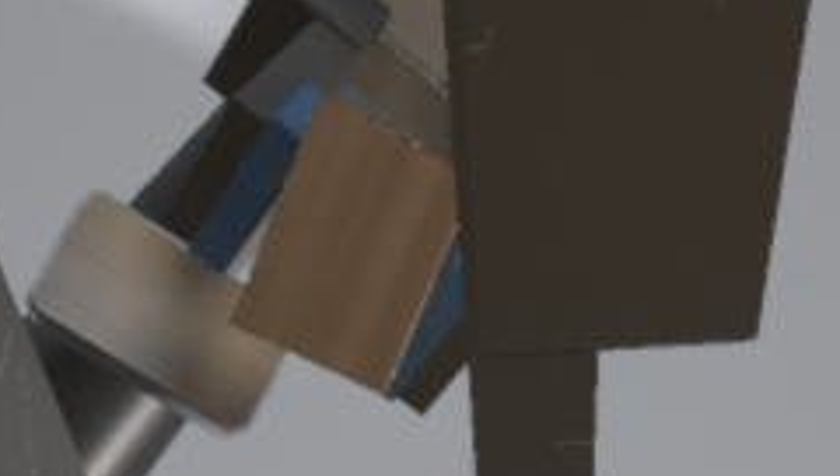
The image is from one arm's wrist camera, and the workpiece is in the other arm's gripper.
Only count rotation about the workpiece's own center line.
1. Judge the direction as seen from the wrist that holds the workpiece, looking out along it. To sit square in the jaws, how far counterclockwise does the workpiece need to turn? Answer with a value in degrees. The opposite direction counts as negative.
12
